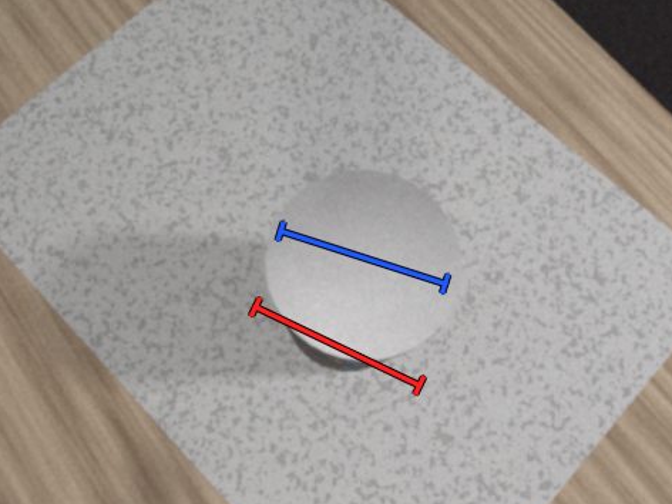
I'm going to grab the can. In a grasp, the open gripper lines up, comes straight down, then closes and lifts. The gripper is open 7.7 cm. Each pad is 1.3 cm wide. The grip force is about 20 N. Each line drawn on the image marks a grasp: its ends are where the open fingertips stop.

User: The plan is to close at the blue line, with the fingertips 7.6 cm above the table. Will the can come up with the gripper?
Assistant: Yes.
